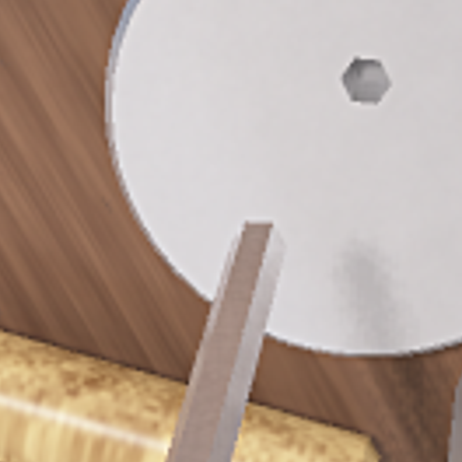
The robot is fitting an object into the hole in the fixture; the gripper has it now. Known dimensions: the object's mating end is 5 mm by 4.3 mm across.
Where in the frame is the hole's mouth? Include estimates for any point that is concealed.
(366, 81)

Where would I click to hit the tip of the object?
(259, 242)

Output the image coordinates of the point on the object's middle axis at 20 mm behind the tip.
(226, 361)

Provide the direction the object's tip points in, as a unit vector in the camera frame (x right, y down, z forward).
[0.15, -0.62, 0.77]

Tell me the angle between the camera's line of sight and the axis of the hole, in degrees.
23.5°

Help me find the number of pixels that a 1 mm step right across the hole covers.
9.6

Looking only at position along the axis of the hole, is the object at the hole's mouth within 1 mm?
No

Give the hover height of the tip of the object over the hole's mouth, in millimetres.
38.3 mm

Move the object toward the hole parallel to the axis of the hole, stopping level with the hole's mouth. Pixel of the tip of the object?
(328, 77)

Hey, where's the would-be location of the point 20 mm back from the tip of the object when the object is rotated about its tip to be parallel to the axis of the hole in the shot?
(212, 353)
